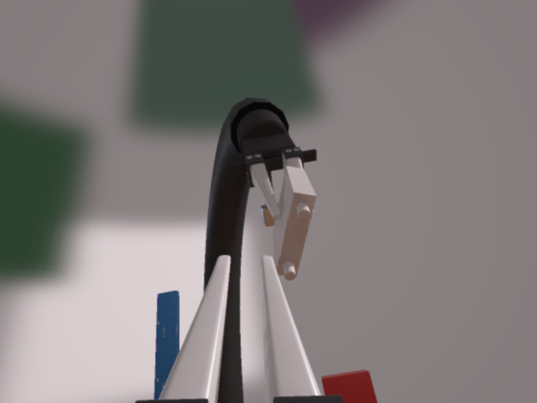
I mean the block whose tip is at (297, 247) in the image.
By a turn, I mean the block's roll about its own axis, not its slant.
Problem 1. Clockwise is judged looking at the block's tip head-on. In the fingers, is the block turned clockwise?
yes
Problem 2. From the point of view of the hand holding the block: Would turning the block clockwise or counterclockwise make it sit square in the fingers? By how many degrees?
clockwise, 18°
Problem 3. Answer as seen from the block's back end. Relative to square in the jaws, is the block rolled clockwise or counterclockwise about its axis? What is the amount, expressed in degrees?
counterclockwise, 18°
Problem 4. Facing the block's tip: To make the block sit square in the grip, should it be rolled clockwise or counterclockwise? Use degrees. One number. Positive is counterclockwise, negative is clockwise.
18
